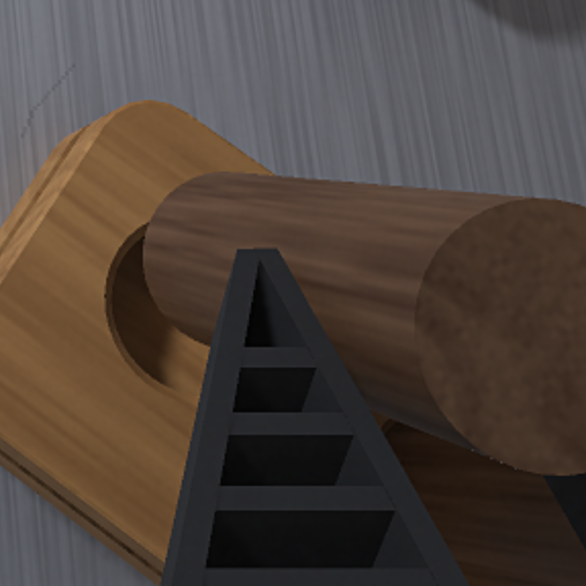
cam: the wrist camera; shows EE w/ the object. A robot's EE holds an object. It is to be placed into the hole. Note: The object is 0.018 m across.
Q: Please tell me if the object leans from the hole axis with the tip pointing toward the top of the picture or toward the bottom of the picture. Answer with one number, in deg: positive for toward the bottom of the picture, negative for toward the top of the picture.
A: -9.8
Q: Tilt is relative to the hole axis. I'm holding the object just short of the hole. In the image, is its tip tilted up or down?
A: Up
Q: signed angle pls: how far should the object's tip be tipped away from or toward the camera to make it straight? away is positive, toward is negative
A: -4.0°
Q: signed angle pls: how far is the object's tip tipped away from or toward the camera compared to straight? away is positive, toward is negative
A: +4.0°
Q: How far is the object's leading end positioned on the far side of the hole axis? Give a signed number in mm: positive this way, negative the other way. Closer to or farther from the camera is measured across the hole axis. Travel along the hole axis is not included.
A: -3
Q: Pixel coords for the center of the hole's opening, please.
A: (197, 307)
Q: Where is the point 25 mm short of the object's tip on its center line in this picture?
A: (345, 287)
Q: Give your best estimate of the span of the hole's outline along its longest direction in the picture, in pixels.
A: 179 px
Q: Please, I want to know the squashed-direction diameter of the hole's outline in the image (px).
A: 157 px
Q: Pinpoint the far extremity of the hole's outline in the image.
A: (276, 292)
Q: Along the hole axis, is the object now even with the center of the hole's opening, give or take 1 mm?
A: no
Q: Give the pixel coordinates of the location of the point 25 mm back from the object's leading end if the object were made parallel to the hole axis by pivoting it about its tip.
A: (351, 233)
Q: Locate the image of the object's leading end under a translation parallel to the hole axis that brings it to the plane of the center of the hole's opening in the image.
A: (165, 274)
